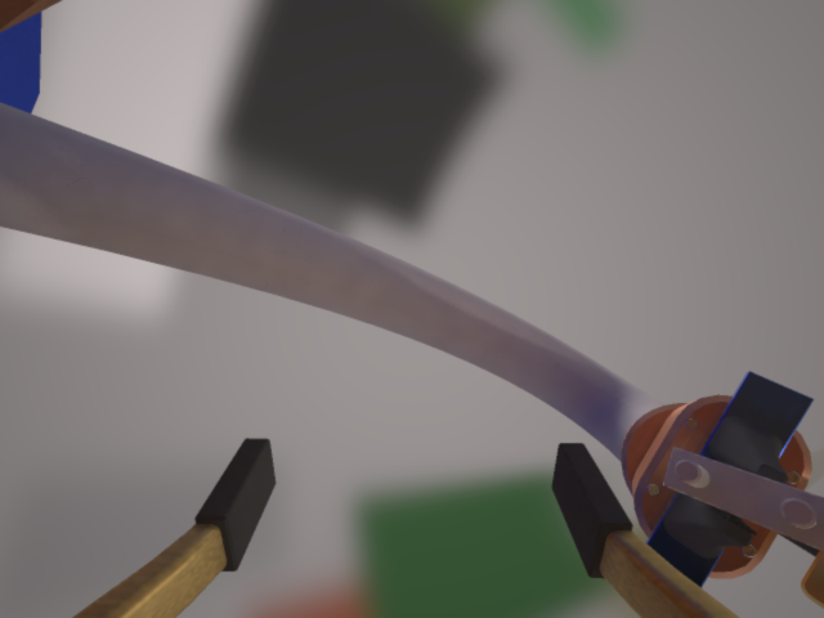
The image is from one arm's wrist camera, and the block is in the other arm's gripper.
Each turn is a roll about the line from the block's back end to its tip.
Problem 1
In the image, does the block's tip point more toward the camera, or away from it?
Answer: toward
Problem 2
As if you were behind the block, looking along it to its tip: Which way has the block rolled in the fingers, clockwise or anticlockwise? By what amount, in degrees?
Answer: clockwise, 13 deg
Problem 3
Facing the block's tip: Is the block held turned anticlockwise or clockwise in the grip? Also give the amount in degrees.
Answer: anticlockwise, 13 deg
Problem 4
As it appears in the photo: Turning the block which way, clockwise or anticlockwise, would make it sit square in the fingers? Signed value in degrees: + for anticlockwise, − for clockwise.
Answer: -13
